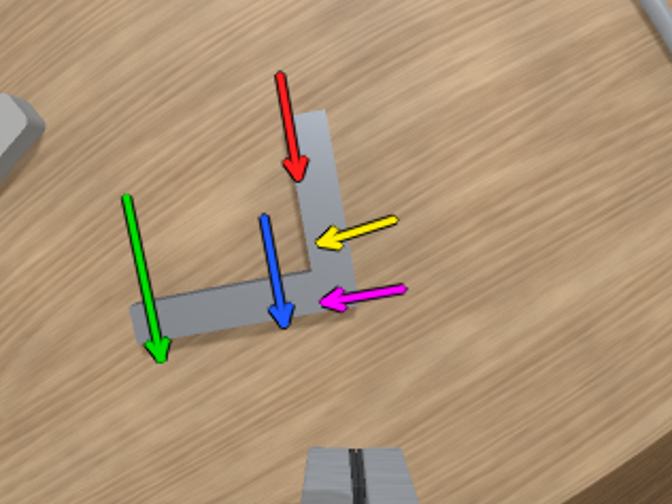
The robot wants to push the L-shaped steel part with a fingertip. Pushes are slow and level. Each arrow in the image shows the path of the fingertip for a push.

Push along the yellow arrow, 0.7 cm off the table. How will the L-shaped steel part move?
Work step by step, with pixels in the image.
The push goes from (393, 219) to (320, 243).
In the image, it goes mostly left.
The center of mass is at (272, 258).
The push's line passes through the center of mass.
Pushing left, through the center of mass, slides it with almost no turn.
Answer: It slides along with almost no turn.
